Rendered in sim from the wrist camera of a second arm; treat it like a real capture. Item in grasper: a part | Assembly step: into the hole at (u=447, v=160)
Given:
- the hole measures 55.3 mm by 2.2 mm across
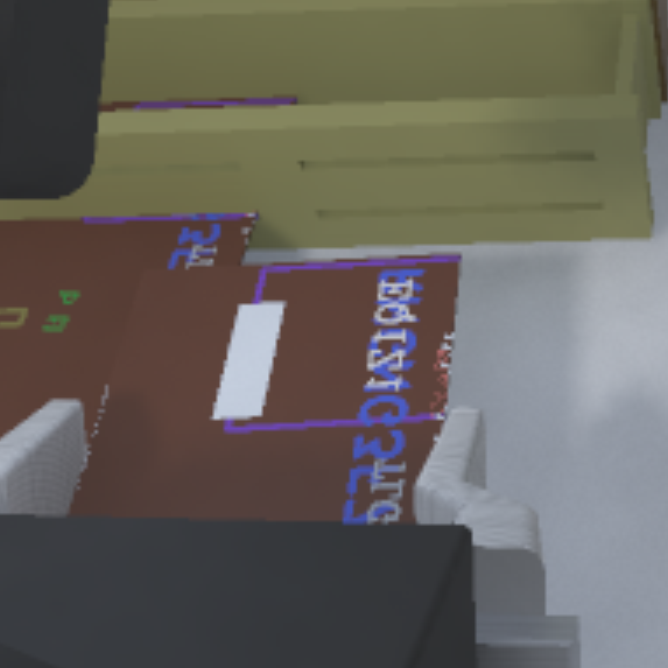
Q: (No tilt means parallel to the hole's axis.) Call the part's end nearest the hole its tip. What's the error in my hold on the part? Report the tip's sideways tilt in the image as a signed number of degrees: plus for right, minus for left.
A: -4°
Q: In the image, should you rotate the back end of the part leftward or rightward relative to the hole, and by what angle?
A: Leftward, 4°
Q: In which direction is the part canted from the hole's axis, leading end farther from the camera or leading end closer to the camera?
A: farther
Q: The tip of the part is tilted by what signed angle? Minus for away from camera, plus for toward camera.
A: -2°
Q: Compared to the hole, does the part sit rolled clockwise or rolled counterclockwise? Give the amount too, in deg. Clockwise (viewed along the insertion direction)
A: clockwise, 2°
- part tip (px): (303, 262)
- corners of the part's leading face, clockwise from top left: (152, 268), (452, 252), (453, 255), (153, 272)
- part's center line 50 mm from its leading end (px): (251, 516)
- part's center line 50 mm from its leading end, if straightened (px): (226, 517)
